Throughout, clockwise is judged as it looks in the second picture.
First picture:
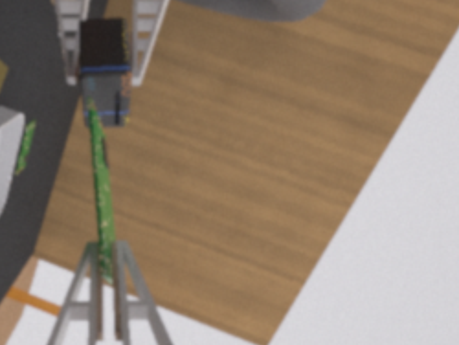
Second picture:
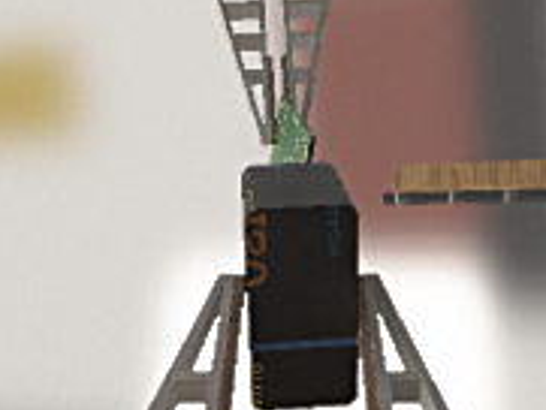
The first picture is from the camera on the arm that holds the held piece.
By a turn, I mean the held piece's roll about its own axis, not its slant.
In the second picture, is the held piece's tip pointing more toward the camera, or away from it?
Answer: Toward
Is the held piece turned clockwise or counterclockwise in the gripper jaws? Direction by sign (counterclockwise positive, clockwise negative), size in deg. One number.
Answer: -11
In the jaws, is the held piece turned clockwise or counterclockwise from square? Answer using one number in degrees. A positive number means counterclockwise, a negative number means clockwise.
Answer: -11
